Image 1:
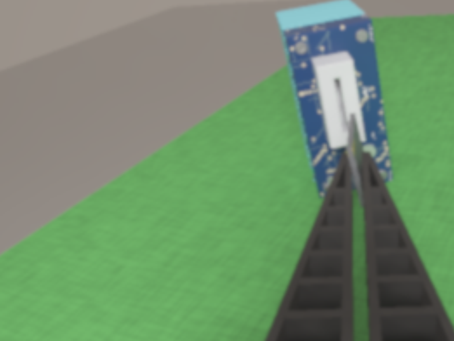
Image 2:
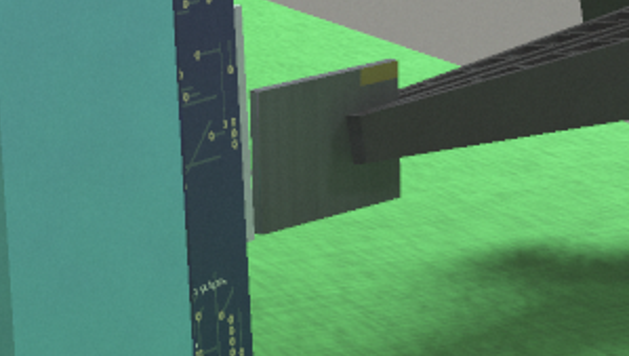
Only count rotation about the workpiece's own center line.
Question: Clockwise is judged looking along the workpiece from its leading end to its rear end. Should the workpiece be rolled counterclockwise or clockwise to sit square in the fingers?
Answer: Counterclockwise
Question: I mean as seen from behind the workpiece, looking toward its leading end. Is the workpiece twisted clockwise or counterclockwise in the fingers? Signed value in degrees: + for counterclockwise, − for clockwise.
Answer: +11
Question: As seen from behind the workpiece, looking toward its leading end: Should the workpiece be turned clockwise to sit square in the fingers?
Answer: Yes
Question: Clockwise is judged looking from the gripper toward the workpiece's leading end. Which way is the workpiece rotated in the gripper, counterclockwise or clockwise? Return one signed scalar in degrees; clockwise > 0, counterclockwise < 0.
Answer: -11
